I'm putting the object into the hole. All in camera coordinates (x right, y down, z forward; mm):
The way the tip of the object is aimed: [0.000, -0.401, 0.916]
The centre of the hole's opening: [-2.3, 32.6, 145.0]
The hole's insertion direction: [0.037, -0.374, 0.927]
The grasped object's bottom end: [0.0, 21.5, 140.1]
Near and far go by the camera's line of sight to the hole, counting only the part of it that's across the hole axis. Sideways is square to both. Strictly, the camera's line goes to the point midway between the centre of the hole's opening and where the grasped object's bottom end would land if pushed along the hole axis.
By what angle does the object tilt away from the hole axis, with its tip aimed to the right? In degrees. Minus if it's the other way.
-2
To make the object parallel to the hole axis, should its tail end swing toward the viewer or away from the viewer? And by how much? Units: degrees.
toward, 1 degree
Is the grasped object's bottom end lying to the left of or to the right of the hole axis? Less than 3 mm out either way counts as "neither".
neither
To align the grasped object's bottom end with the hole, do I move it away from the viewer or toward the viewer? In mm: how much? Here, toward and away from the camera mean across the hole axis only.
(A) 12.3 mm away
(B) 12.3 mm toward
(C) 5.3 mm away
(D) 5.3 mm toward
A
